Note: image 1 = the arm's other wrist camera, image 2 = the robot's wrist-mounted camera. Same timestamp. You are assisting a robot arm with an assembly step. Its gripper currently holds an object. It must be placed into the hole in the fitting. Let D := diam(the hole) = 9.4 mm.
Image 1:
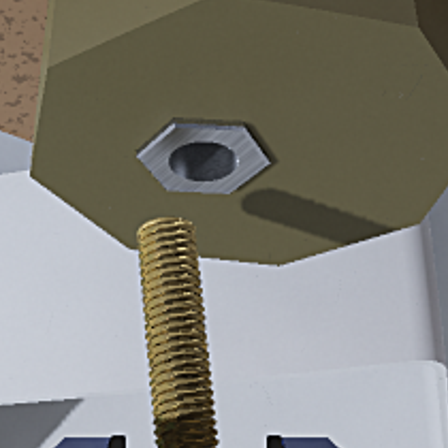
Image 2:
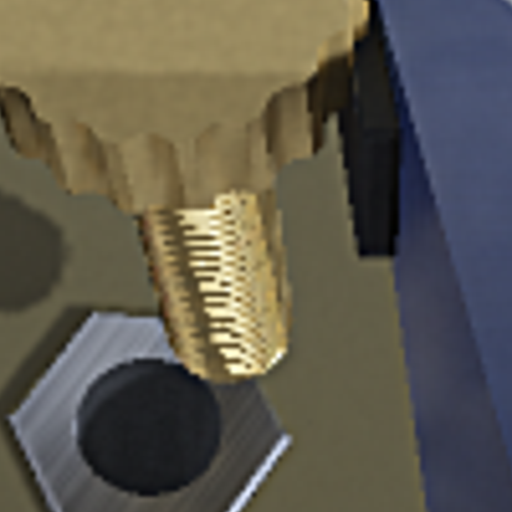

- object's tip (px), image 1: [165, 230]
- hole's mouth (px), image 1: [203, 162]
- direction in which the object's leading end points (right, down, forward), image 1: [-0.10, -0.89, 0.44]
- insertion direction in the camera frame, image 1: [0.00, -0.88, 0.48]
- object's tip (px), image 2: [229, 325]
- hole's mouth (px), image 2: [148, 426]
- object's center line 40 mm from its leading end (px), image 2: [166, 9]
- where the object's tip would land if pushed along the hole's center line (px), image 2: [226, 369]
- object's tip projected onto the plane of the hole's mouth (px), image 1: [166, 178]

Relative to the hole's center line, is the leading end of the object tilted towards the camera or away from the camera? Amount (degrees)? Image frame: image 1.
towards, 3 deg

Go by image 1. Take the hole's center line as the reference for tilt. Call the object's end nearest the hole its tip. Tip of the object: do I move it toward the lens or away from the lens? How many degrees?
Away from the lens, 3°

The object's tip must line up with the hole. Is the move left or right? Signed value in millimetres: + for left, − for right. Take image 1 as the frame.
-4.9

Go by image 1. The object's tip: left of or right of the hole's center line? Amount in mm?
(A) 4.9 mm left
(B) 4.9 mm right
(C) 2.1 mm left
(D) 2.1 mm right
A

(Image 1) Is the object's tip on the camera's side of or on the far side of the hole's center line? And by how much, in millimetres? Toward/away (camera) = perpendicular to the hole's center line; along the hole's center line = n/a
far side, 4.0 mm

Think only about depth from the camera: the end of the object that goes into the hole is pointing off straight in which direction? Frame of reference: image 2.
Toward the camera

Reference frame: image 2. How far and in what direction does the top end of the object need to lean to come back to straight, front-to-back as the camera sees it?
3° toward the camera
